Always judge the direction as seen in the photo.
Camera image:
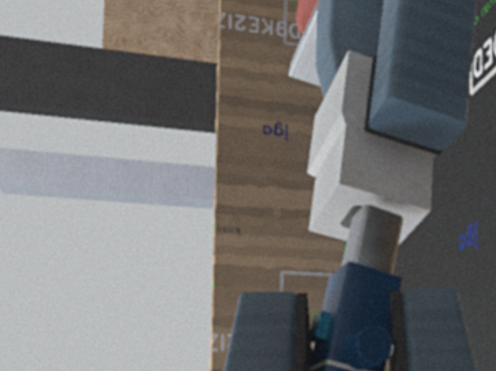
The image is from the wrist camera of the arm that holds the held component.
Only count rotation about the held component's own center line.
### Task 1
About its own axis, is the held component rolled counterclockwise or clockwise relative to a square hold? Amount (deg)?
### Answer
20° clockwise

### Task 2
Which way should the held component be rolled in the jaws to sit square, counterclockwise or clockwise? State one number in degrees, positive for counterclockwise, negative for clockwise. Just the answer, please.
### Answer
20
